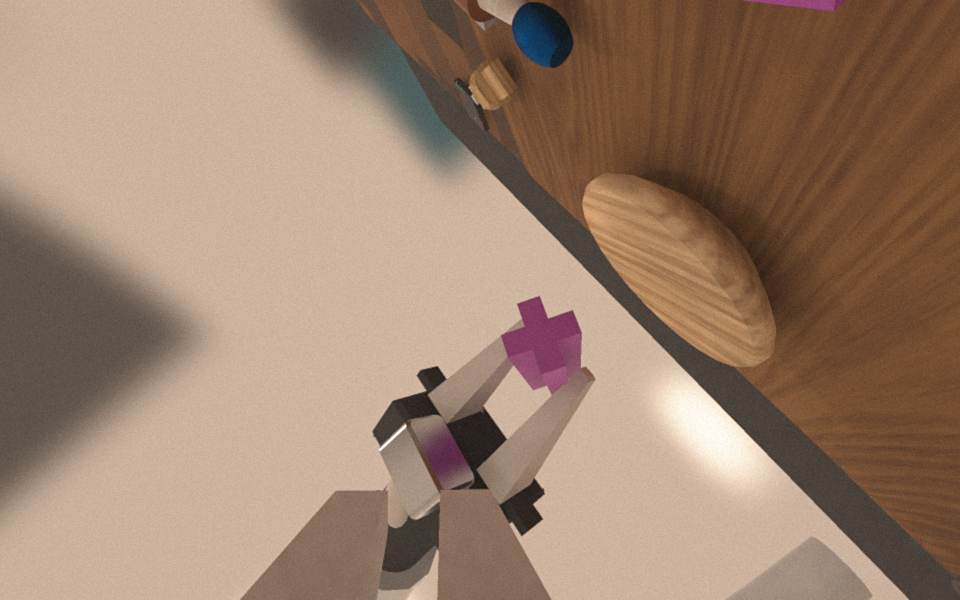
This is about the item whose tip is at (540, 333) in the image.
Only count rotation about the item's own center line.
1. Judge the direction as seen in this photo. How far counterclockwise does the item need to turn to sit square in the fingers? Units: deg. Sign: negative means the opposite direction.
20
